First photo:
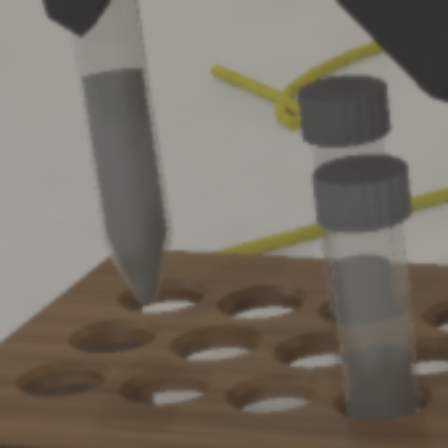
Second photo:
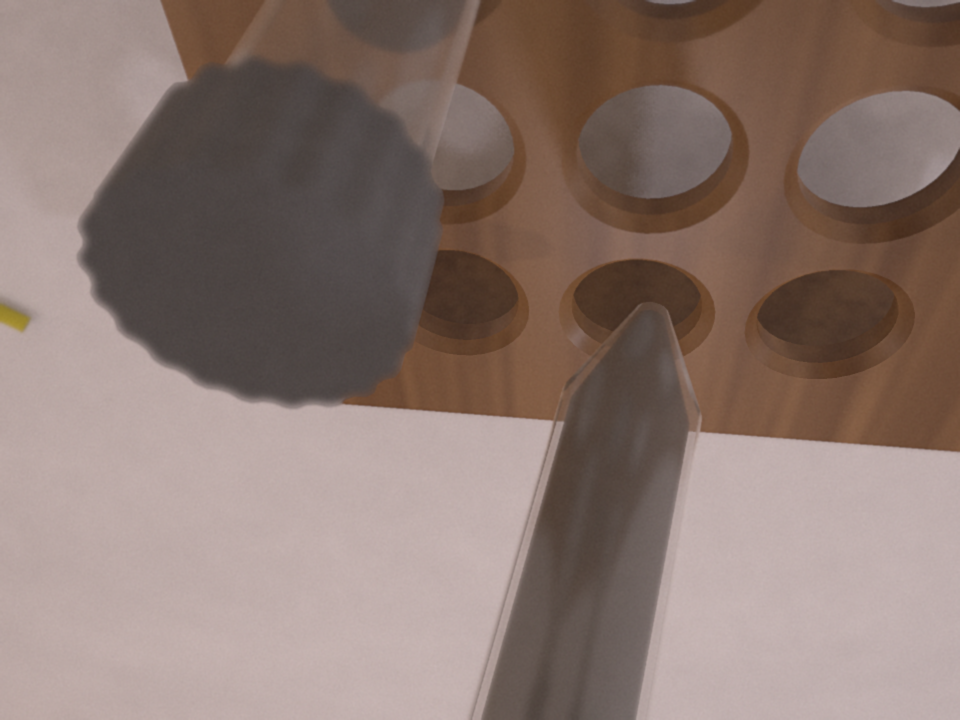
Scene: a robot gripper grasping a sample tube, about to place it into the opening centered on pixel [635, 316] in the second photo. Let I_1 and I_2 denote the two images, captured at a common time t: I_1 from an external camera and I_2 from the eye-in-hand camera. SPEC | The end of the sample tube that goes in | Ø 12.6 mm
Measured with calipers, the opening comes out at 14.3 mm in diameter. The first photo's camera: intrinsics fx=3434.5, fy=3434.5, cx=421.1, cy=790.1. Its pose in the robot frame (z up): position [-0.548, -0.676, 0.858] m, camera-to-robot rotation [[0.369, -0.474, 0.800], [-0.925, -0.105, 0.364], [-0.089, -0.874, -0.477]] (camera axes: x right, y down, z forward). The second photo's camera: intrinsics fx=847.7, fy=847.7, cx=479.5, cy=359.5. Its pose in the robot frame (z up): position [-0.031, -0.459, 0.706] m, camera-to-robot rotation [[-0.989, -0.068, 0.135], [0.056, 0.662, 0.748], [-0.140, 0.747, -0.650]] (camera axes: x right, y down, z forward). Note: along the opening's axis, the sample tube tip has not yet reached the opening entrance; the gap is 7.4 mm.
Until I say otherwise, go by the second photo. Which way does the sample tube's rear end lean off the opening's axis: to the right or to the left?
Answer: left

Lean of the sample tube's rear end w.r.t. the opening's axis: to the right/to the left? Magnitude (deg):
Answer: 9° left

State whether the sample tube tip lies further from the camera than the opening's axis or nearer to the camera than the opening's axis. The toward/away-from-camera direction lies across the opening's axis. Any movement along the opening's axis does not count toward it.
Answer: nearer

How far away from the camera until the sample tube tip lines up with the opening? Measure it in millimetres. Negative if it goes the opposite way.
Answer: 8.0

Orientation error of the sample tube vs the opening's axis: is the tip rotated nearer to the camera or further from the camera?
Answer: nearer

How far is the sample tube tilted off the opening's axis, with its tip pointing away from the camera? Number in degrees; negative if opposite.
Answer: -6
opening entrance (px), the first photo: [114, 335]
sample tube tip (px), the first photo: [147, 301]
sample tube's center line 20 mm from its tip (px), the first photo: [130, 189]
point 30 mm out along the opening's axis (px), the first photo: [92, 175]
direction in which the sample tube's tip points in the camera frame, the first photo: [0.13, 0.94, 0.30]
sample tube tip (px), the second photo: [652, 312]
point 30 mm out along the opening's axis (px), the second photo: [628, 562]
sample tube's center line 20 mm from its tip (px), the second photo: [610, 493]
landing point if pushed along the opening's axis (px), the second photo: [652, 261]
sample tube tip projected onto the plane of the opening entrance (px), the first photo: [152, 340]

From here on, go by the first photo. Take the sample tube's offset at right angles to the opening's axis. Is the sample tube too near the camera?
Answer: Yes

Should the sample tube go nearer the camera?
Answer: No
